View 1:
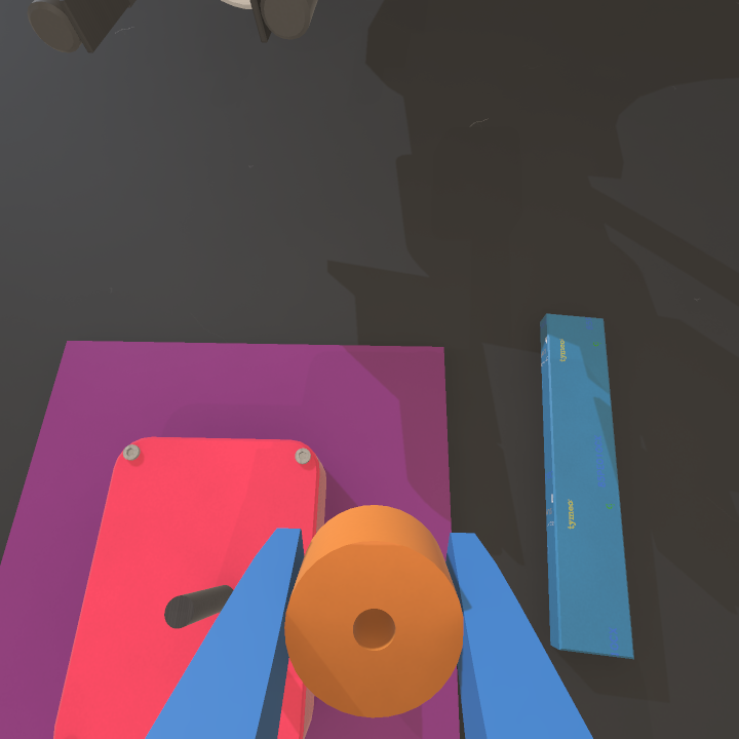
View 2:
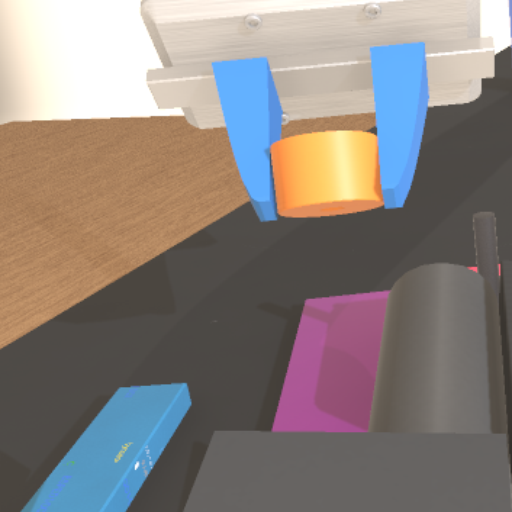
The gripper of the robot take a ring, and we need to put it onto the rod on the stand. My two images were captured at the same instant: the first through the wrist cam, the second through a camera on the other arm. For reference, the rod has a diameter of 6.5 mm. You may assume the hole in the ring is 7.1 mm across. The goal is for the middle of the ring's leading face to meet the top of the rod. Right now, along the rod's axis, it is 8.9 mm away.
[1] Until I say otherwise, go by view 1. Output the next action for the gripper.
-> Tilt the ring's back end 23.0 degrees toward the top of the picture, pivoting on its leading end. Move the ring 43.0 mm to the left and 7.7 mm toward the bottom of the picture. Then push it straight on.
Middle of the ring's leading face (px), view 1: (373, 575)
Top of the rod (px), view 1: (179, 611)
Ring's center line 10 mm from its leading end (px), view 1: (374, 601)
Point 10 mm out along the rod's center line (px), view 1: (159, 618)
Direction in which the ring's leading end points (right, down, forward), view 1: [0.01, -0.02, 1.00]
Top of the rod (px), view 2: (483, 214)
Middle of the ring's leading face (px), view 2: (332, 209)
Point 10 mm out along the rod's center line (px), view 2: (481, 181)
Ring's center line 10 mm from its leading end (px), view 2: (328, 173)
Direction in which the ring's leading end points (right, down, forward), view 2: [0.12, 0.99, -0.02]
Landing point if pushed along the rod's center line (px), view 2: (336, 239)
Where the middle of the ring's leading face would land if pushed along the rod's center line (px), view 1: (373, 573)
